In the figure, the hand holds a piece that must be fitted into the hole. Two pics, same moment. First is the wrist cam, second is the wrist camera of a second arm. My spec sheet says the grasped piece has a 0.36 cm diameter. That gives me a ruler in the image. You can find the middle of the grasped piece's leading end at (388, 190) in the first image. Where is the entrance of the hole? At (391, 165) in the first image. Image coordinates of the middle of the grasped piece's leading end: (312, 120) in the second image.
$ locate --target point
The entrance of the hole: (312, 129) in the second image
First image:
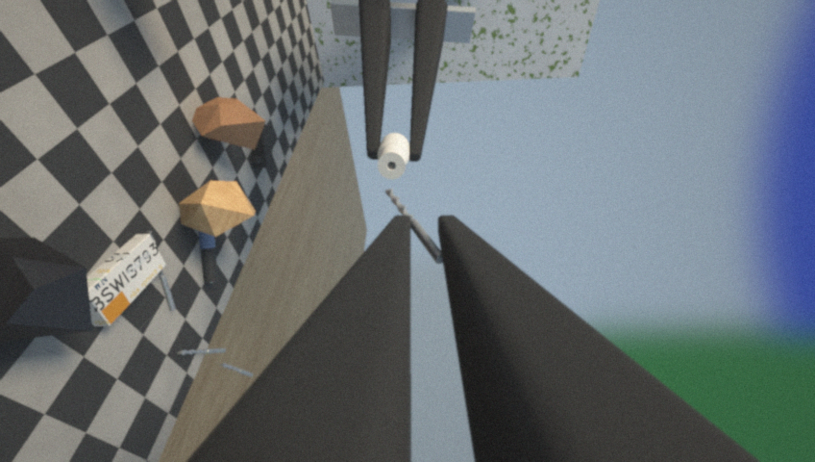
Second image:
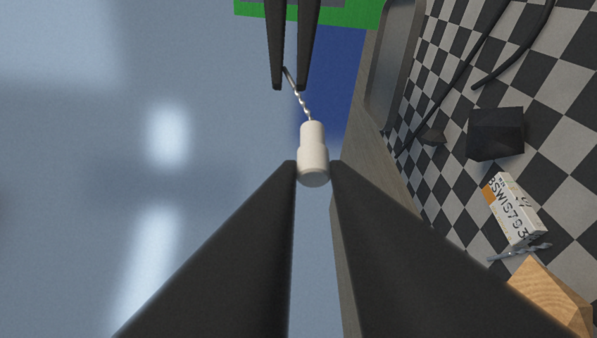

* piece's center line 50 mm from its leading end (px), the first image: (430, 246)
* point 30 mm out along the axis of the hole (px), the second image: (311, 94)
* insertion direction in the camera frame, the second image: [0.00, 0.81, -0.59]
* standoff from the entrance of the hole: 14 mm
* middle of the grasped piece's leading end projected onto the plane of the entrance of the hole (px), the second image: (312, 137)
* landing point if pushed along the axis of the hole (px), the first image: (390, 179)
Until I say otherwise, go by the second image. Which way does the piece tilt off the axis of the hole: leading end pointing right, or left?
right
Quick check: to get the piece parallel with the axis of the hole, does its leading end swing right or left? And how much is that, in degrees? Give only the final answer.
left, 20°
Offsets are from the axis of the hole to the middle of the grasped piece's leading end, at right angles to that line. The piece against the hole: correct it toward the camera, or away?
toward the camera
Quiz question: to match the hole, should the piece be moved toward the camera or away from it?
Toward it
